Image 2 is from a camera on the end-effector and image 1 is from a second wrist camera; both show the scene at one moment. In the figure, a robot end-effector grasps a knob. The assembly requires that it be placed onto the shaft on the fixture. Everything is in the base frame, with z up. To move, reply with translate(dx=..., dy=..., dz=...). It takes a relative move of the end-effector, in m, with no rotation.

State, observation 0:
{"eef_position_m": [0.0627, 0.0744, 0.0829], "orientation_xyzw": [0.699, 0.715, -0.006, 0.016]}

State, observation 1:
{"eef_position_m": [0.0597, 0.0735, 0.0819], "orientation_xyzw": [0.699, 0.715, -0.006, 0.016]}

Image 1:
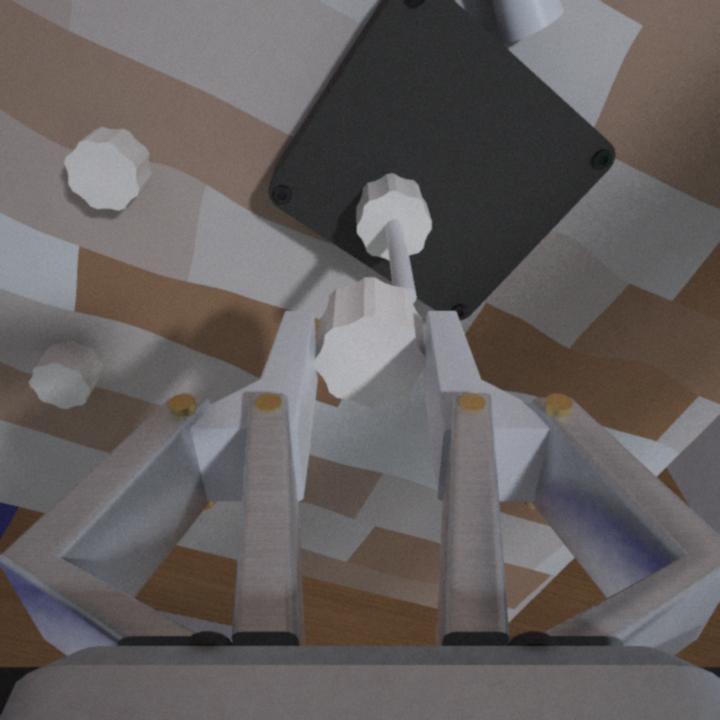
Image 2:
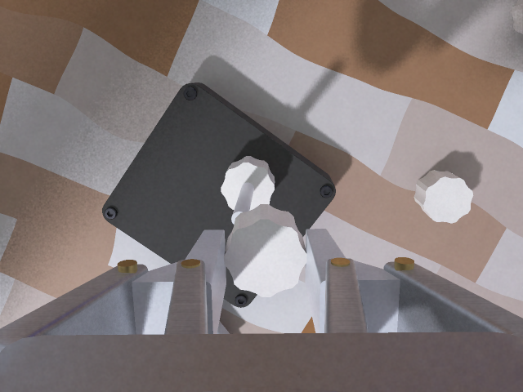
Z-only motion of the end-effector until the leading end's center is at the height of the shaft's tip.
translate(dx=0.0000, dy=0.0000, dz=-0.0161)

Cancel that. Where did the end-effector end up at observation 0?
[0.0627, 0.0744, 0.0829]
